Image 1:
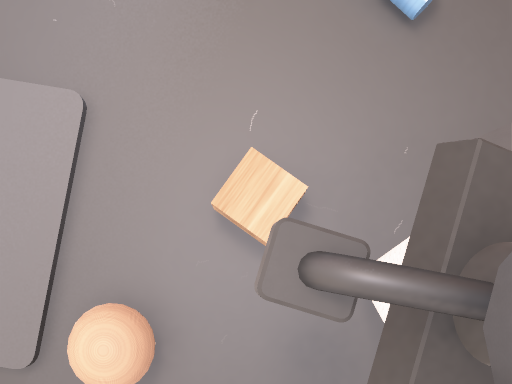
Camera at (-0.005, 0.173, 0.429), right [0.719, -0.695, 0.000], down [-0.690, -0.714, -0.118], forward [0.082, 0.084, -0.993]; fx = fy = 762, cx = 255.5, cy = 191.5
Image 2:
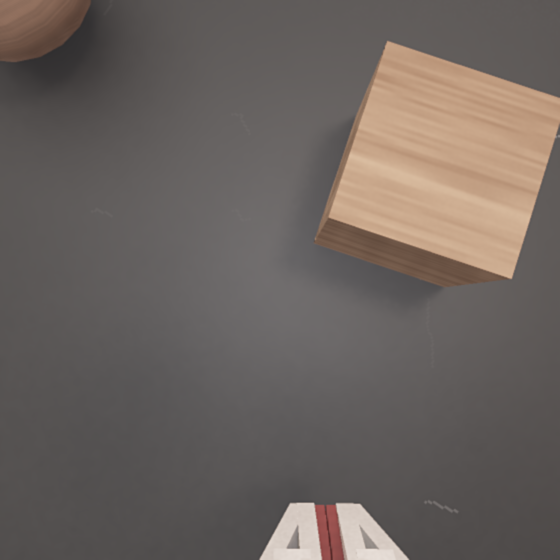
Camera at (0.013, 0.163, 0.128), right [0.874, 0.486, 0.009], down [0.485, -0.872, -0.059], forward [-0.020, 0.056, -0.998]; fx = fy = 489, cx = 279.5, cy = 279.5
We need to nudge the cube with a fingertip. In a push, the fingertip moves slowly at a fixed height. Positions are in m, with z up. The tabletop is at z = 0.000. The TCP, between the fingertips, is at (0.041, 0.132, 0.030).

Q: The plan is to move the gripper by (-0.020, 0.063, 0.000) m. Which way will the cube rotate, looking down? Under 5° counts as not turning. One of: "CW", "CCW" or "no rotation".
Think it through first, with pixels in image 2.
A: The push goes from (324, 517) to (385, 189).
In image 2, it goes mostly up.
The center of mass is at (420, 182). Projected to the push's height, it's at (436, 168).
The push's line passes left of the center of mass.
Pushing up, left of the center of mass, turns it clockwise.
Answer: CW
